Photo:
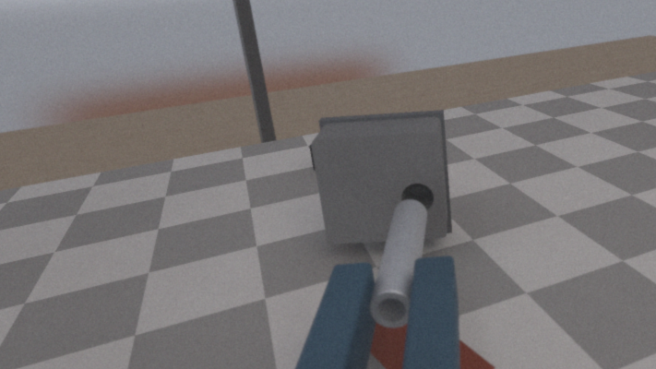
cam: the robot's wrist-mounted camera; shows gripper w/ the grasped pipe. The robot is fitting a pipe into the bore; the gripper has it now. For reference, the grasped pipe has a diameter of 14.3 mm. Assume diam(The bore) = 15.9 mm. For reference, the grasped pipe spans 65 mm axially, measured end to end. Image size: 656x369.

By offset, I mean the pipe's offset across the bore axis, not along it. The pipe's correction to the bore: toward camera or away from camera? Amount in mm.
Away from camera, 6 mm.
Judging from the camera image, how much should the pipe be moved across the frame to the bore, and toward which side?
2 mm toward the right
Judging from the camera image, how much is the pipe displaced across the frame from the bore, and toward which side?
2 mm toward the left
